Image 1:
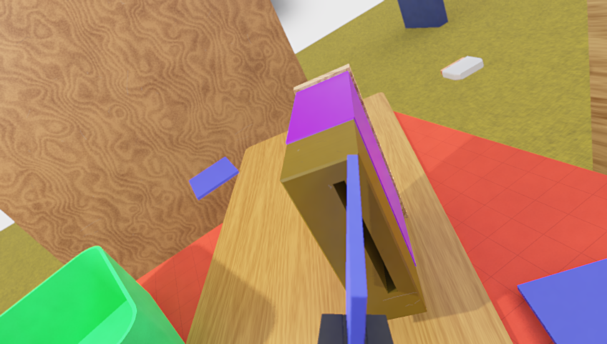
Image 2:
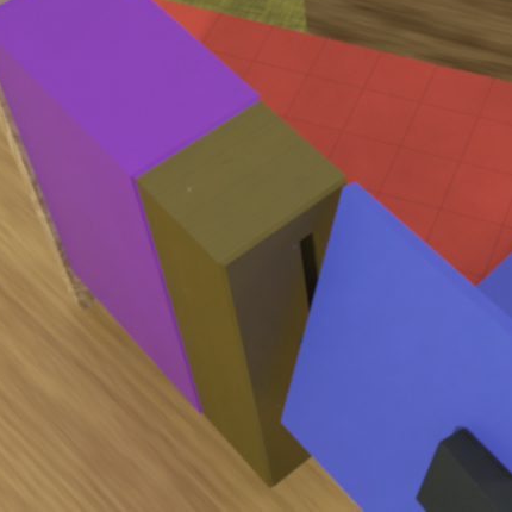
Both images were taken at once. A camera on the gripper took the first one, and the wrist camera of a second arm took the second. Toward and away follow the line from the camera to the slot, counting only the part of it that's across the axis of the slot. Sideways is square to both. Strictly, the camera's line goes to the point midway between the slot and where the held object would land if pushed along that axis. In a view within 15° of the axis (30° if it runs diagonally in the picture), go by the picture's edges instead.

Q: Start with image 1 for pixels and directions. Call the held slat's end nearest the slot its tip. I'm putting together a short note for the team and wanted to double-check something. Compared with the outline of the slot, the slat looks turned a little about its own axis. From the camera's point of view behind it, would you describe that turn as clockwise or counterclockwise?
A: Clockwise
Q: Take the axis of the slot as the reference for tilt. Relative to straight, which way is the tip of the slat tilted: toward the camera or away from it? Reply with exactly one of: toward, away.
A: away
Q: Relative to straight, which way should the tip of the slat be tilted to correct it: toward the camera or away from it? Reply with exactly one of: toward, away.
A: toward
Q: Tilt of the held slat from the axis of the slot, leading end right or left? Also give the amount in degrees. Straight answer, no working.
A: 2° right
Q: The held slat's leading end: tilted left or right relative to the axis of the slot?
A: Right
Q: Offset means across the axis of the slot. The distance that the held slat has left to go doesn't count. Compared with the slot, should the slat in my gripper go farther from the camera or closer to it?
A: It should go farther from the camera.
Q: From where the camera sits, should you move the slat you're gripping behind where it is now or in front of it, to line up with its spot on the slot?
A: Behind
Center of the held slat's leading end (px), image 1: (350, 228)
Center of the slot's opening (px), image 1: (368, 243)
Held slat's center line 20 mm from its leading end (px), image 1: (351, 265)
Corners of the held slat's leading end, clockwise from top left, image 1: (347, 154), (357, 154), (353, 286), (345, 286)
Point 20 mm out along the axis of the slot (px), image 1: (373, 280)
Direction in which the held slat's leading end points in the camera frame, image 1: [0.10, -0.52, 0.85]
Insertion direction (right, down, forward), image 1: [0.06, -0.55, 0.83]
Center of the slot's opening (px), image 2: (320, 325)
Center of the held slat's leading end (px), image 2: (315, 309)
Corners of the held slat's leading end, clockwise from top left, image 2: (342, 185), (355, 181), (291, 415), (280, 421)
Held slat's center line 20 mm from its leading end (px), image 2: (374, 367)
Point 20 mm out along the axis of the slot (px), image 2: (377, 382)
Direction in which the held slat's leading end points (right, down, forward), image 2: [-0.65, -0.56, 0.51]
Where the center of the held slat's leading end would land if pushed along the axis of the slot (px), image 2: (305, 299)
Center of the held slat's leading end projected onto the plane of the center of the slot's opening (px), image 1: (350, 222)
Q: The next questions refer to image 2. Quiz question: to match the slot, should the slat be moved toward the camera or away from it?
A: Away from it
